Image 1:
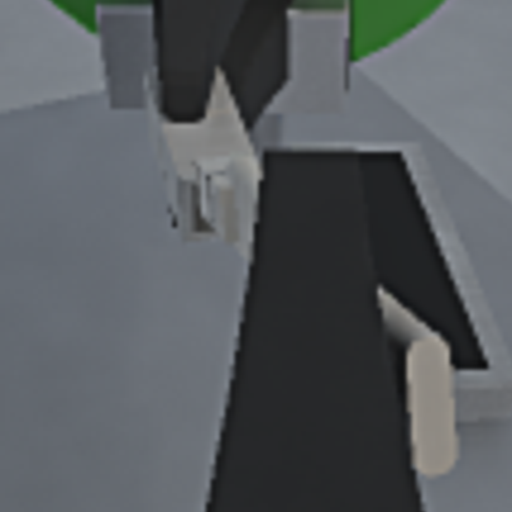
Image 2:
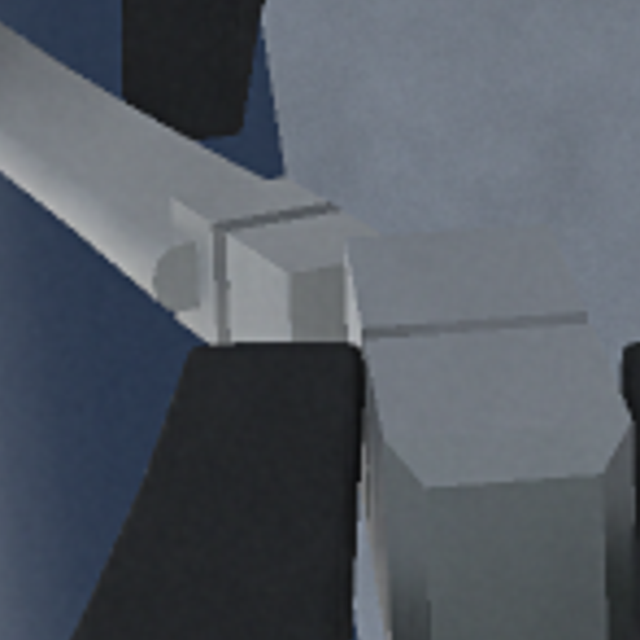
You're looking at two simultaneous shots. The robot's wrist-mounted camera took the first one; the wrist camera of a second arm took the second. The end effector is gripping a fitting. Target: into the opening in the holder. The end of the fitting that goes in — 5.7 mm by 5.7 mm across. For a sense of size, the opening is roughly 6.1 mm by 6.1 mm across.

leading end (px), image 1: [223, 182]
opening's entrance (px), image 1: [221, 206]
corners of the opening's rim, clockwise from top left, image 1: [192, 187], [248, 179], [250, 225], [195, 233]
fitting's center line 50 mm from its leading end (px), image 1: [351, 320]
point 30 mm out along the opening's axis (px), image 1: [285, 384]
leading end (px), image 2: [349, 325]
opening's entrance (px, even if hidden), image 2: [449, 329]
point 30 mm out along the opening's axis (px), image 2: [394, 133]
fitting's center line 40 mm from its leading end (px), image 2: [49, 127]
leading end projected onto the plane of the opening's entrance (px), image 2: [352, 337]
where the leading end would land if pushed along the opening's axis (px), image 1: [220, 174]

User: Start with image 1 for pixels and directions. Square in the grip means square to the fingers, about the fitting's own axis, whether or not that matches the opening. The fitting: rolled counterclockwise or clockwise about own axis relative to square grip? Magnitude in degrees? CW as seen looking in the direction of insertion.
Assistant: 0°

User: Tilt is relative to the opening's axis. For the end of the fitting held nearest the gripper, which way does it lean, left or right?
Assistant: right

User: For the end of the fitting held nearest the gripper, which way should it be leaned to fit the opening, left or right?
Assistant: left

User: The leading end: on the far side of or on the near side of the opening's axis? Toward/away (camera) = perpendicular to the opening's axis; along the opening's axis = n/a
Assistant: near side

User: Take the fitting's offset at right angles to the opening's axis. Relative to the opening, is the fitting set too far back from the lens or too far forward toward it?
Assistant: Too far forward toward the lens, 4.0 mm.

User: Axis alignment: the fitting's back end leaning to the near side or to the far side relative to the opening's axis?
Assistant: near side

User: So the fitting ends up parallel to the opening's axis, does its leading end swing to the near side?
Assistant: yes

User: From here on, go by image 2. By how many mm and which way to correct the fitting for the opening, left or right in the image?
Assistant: 4.1 mm right
